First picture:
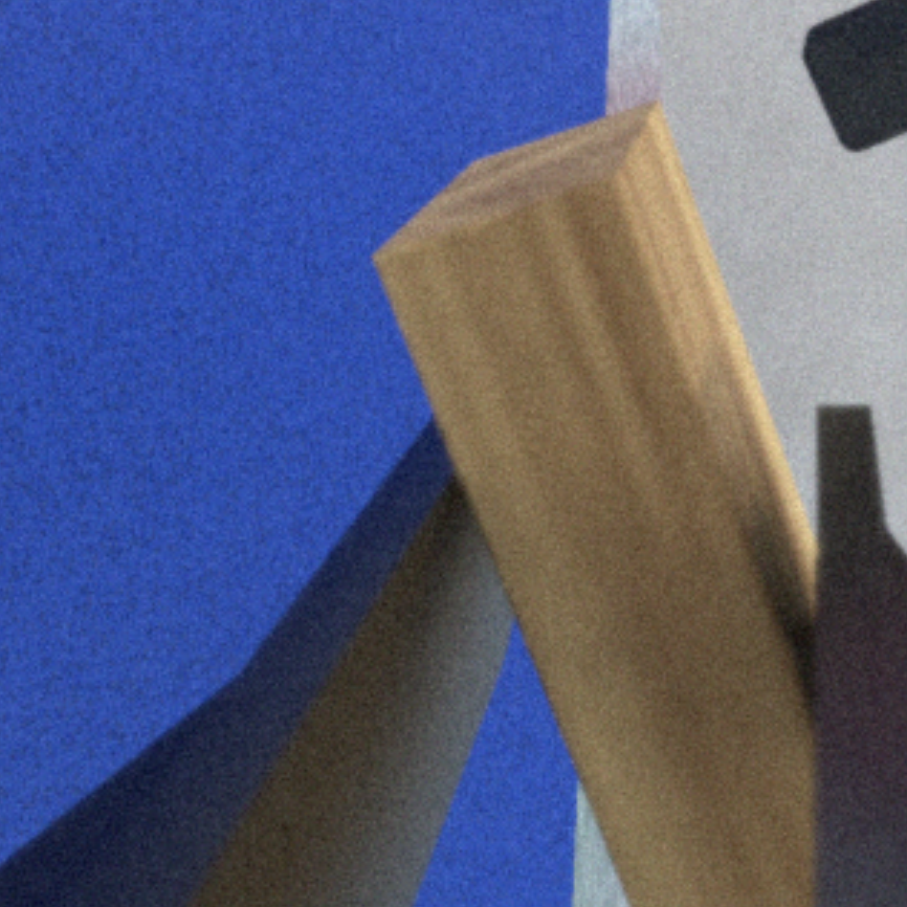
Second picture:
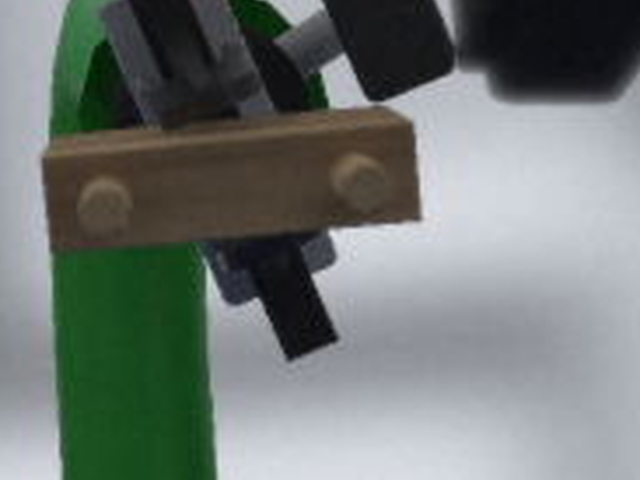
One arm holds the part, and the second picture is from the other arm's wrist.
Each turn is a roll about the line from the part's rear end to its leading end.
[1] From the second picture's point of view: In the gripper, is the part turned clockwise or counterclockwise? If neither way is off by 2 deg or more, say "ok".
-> clockwise
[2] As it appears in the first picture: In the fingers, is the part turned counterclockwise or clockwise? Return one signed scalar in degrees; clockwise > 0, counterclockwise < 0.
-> -18
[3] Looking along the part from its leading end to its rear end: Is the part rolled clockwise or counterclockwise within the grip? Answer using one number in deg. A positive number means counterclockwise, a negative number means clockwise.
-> -18
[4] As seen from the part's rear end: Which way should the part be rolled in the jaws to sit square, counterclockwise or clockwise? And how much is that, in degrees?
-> 18 deg clockwise
